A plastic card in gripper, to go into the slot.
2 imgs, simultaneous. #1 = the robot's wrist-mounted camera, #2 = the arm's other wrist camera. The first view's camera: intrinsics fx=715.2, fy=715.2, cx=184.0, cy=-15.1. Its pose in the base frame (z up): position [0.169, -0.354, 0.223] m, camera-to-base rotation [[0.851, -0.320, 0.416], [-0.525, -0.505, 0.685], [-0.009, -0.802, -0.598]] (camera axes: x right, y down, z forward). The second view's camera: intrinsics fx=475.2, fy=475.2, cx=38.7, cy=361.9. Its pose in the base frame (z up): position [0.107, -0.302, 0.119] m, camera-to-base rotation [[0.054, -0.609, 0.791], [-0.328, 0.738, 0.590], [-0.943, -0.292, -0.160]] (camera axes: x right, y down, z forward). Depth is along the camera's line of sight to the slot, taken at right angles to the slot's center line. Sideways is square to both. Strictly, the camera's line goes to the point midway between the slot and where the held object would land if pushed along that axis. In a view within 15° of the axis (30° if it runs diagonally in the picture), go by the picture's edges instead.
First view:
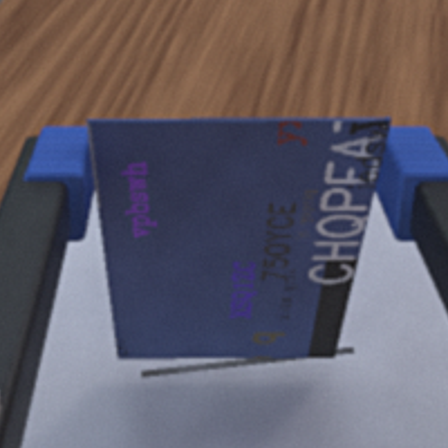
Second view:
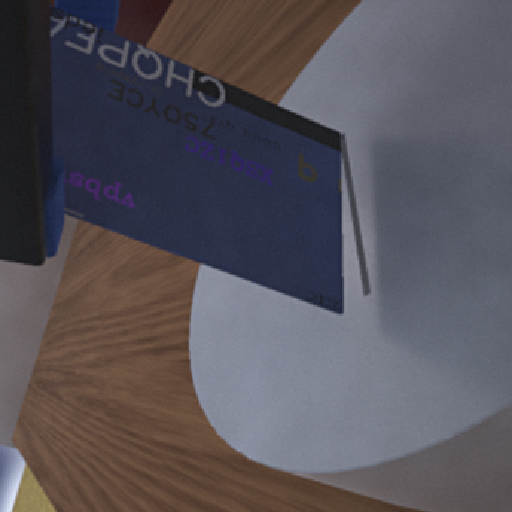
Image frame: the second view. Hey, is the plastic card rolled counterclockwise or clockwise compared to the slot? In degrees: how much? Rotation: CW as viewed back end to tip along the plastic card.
6° clockwise
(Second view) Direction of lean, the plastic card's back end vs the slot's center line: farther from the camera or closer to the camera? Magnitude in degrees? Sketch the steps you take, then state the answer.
If it were straight, the plastic card would be seen about 57° from end-on
It's seen about 57° from end-on
Its back end leans 57 - 57 = 0°
So: 0°
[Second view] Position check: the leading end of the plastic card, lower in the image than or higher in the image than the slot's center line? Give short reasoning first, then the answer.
Tip at (341, 216), slot at (353, 206)
Gap along the axis ≈ 4.6 mm
Pushed straight in, it lands at (357, 223)
Its miss has a component of 14.2 px down in the image
Scale that way ≈ 4.74 px/mm
Offset = 14.2 / 4.74 = 3.0 mm
So: lower
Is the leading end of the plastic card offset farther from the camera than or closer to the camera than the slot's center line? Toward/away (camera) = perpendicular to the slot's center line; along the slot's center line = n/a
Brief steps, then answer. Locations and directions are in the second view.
The second view: tip at (341, 216), slot at (353, 206)
The first view: tip at (226, 357), slot at (248, 361)
Let g be the gap along the axis, d the offset away from the second view's camera, and s the offset downward in the second view
s ≈ 3.0 mm
In the second view it looks 0.9 mm out along the axis: 0.83 g + 0.55 d - 0.01 s = 0.9
In the first view it looks -5.7 mm across the axis (right is positive): 0.66 d - 0.76 s = -5.7
Solving: g = 4.6 mm, d = -5.2 mm
So: closer
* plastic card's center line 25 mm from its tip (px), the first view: (228, 303)
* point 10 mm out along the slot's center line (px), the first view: (250, 342)
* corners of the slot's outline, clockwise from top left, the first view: (143, 370), (350, 346), (352, 353), (143, 377)
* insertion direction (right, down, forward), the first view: [0.01, 0.80, 0.60]
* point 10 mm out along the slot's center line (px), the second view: (319, 192)
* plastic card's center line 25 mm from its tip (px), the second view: (250, 179)
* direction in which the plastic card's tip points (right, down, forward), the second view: [0.94, 0.29, 0.16]
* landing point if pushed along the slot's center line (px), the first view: (225, 366)
